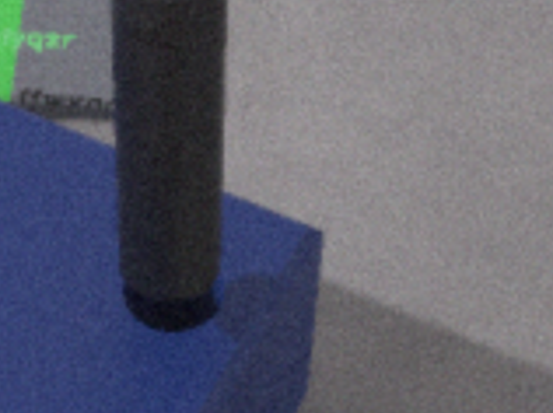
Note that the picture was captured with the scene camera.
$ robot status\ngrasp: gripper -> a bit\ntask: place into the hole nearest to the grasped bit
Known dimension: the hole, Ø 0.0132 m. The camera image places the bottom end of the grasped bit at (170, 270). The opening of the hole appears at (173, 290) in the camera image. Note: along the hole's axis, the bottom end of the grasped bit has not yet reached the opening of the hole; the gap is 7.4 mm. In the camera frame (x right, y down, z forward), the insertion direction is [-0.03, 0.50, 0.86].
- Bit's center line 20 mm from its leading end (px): (169, 151)
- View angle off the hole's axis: 35.3 deg
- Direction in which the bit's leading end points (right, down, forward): [-0.03, 0.62, 0.78]
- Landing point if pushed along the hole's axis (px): (170, 304)
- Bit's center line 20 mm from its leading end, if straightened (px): (169, 169)
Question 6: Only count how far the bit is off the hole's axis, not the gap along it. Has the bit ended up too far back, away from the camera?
No
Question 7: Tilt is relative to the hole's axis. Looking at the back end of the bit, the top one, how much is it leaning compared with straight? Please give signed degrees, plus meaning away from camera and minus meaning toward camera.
+8.5°
